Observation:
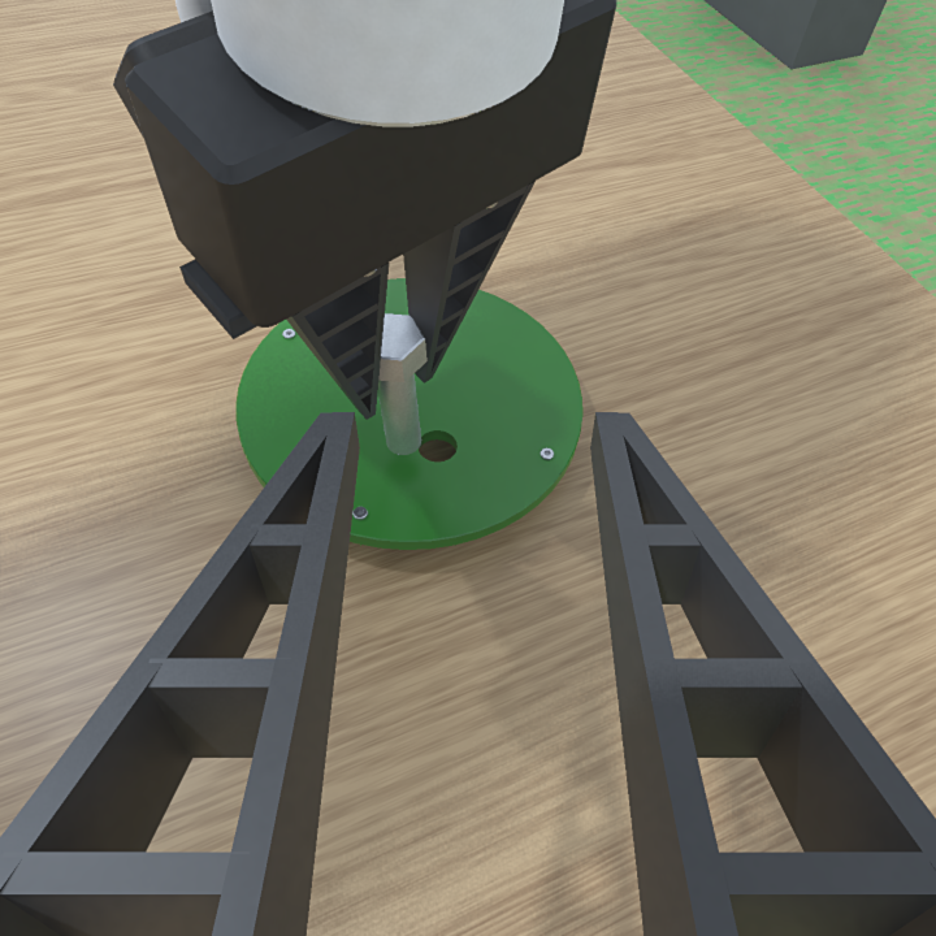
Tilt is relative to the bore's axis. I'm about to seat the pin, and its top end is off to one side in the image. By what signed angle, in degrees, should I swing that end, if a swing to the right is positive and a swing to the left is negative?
3.9°

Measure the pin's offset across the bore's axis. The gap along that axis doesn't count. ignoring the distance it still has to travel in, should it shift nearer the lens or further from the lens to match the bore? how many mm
further from the lens, 4.0 mm

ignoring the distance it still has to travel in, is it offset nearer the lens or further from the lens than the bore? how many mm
nearer the lens, 4.0 mm

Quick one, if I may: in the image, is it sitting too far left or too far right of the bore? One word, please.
left
